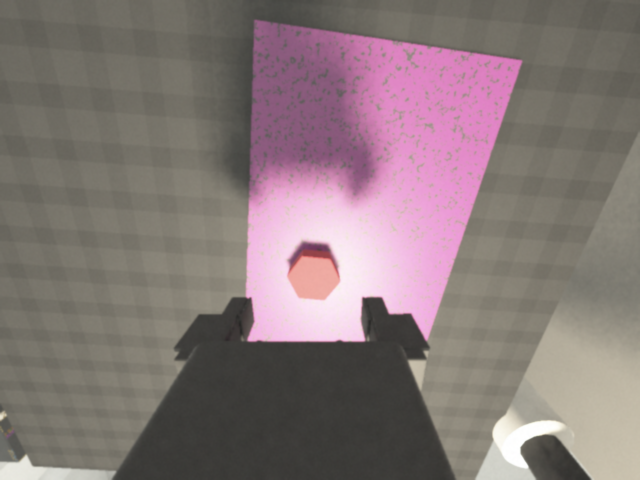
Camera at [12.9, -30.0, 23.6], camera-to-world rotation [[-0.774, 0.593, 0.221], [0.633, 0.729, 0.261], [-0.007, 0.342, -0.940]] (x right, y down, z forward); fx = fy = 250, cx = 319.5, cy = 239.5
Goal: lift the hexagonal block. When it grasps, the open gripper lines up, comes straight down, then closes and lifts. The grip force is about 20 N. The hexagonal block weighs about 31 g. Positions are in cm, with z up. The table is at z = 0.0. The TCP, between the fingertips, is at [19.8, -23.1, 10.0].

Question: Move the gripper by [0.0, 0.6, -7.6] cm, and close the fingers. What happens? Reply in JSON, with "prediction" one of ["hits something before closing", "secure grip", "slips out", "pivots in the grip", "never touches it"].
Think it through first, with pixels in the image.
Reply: Open fingertips: [279, 264] and [353, 264]
Their height above the table: 2.4 cm
Way in: clear.
Between the pads: nothing. They close 0.5 cm short of it.
Answer: {"prediction": "never touches it"}

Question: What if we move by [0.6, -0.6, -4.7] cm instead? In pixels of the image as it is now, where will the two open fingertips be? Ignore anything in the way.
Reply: [258, 274] and [342, 273]

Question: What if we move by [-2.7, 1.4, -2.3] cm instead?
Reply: [302, 282] and [398, 282]

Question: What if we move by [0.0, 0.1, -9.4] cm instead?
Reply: [278, 253] and [347, 252]

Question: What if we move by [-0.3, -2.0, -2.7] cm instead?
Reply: [247, 266] and [342, 265]

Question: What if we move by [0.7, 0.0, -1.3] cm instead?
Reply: [251, 303] and [349, 302]

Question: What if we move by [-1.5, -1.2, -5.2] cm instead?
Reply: [272, 251] and [357, 250]

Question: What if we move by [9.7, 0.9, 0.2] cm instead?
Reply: [167, 388] and [261, 388]

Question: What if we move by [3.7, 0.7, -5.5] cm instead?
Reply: [245, 299] and [322, 298]
